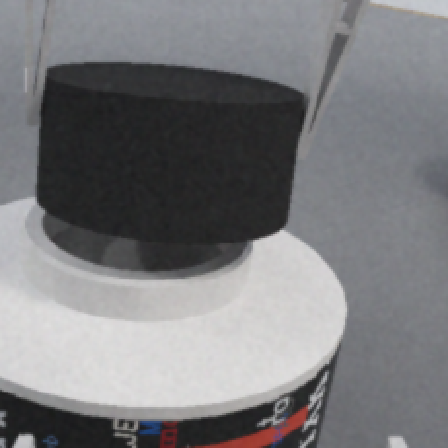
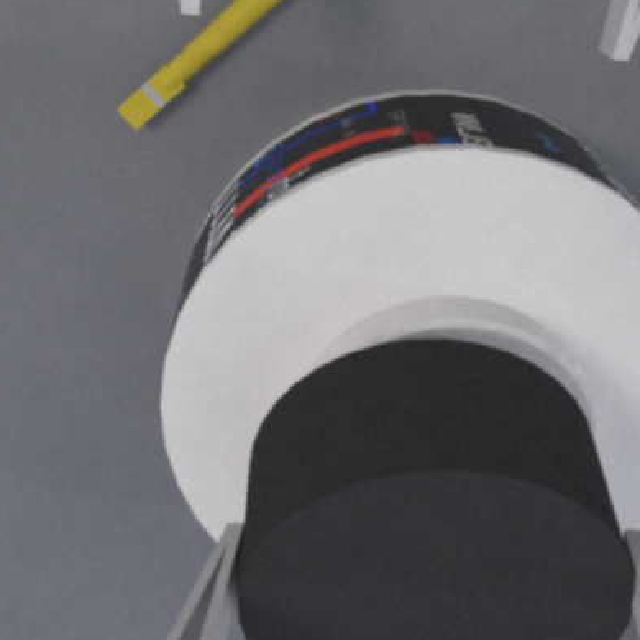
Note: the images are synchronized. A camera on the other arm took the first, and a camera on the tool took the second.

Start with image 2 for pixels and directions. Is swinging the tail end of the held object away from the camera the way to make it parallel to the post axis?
no
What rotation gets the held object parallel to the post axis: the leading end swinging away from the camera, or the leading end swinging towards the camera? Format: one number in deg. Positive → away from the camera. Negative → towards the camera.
+9
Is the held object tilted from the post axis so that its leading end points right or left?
right
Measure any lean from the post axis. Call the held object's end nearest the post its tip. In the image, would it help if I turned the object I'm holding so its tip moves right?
No
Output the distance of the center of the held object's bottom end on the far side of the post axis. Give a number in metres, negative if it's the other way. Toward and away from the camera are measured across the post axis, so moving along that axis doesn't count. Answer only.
-0.0022
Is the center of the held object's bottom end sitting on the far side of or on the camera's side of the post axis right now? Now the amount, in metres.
0.0022 m to the camera's side
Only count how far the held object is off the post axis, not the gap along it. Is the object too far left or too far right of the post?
left
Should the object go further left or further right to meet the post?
right
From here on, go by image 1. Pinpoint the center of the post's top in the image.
x=137, y=224
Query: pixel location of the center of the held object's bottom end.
x=162, y=205
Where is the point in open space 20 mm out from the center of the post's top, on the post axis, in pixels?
x=143, y=141
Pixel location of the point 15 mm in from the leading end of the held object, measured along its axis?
x=168, y=138
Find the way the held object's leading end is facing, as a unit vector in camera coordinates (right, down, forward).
[-0.07, 0.93, 0.36]
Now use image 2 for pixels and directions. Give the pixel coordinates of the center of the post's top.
x=445, y=460
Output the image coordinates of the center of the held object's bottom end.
x=420, y=474
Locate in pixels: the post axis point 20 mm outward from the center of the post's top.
x=462, y=534
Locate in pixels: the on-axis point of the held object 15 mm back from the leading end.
x=426, y=543
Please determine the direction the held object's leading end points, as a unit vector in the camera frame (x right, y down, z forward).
[0.03, -0.63, 0.78]
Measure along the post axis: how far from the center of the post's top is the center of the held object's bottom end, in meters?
0.0056 m
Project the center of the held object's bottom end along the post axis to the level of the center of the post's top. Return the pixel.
x=416, y=455
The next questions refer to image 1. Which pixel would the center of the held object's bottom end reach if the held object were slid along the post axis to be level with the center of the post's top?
x=160, y=227
